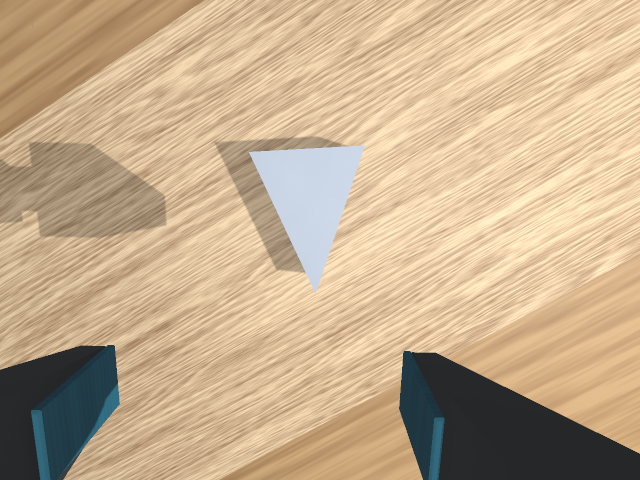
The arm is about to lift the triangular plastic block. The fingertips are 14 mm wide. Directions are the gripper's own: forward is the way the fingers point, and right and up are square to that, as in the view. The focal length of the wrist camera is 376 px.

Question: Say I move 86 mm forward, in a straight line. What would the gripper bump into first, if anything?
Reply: Nothing
